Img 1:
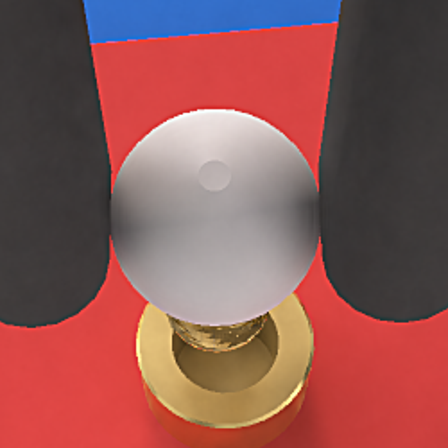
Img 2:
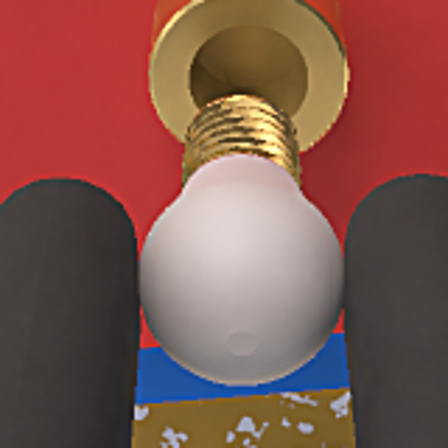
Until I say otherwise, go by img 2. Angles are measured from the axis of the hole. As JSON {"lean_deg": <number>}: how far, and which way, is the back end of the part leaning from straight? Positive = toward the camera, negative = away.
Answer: {"lean_deg": -4}
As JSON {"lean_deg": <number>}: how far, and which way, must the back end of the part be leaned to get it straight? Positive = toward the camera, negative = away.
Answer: {"lean_deg": 4}
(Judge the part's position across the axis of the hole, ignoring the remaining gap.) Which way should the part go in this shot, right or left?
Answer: It should go right.
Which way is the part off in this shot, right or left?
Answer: It's off to the left.
